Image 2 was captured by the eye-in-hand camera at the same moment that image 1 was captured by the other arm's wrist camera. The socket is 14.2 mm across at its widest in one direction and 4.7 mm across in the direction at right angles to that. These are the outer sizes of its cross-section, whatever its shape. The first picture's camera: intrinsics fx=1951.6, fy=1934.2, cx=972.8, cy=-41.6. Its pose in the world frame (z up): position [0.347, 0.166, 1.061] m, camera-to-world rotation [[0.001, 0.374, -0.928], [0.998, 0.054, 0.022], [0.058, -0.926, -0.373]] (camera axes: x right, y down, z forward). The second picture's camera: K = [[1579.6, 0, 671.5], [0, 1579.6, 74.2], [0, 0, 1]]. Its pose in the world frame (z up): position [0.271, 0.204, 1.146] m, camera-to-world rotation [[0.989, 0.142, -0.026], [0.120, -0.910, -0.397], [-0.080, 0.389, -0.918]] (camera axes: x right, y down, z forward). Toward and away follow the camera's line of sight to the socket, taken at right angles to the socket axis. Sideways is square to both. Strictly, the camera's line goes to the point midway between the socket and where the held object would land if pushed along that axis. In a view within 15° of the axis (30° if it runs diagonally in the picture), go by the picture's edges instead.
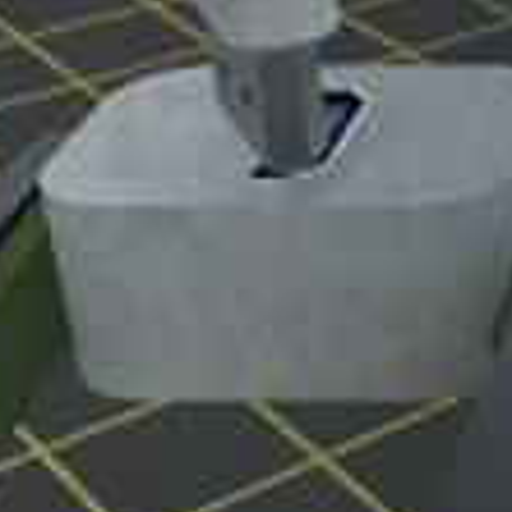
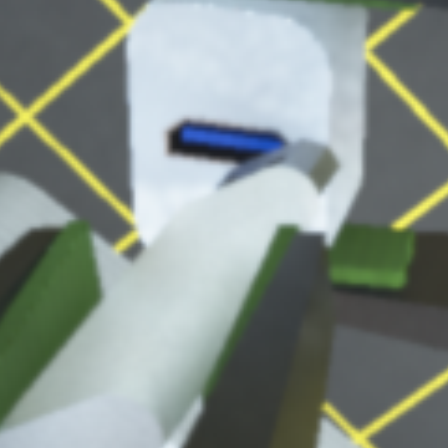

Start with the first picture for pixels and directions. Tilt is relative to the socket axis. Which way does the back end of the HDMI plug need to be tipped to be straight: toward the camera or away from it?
The back end needs to be tipped toward the camera.
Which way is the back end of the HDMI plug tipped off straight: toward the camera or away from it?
The back end is tipped away from the camera.
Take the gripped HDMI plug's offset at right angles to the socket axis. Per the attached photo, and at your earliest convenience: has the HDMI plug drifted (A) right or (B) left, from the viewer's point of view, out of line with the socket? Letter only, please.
B
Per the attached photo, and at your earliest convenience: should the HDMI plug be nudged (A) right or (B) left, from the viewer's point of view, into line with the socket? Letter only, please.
A
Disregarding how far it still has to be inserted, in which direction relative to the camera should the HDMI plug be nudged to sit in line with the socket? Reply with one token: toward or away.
away
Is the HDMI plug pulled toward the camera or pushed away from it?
pulled
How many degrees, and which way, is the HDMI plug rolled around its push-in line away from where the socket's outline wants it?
34° counterclockwise.
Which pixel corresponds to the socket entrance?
[314, 131]
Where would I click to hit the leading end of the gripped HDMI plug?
[276, 131]
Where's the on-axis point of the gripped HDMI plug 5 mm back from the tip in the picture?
[267, 66]
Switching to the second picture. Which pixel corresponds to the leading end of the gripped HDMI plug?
[278, 169]
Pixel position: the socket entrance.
[230, 144]
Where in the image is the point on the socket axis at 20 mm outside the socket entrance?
[164, 241]
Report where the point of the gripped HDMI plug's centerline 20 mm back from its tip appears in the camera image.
[204, 269]
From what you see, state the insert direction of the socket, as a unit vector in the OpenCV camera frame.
[0.08, -0.44, 0.89]
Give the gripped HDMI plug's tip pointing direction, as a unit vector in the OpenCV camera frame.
[0.14, -0.43, 0.89]
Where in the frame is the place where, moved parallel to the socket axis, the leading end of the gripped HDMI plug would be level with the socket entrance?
[287, 154]
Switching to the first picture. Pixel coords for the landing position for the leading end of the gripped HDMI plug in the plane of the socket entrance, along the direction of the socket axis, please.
[282, 173]
